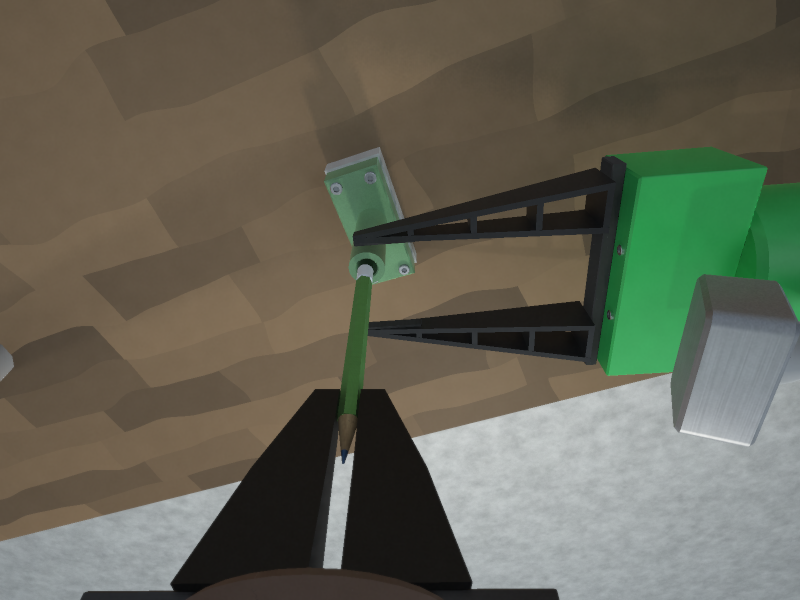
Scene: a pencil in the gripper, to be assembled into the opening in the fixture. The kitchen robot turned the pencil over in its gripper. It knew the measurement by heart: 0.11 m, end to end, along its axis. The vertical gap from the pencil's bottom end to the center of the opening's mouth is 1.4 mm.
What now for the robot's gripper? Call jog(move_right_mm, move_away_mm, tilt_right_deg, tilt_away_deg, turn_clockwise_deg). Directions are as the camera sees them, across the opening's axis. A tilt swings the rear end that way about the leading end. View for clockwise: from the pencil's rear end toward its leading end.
jog(0.5, -0.1, 0, 0, 0)
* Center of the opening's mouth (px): (366, 268)
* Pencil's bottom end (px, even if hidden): (365, 270)
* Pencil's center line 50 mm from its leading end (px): (358, 333)
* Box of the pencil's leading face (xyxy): [359, 265, 371, 274]
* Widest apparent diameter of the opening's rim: 21 px
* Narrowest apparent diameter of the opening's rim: 18 px
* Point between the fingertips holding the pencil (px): (351, 397)
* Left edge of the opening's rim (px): (356, 267)
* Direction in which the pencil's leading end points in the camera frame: [-0.01, -0.56, 0.83]
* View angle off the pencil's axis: 31°
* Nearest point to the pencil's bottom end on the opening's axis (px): (366, 269)
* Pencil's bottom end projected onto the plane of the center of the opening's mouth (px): (365, 268)
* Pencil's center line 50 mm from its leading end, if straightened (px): (358, 333)
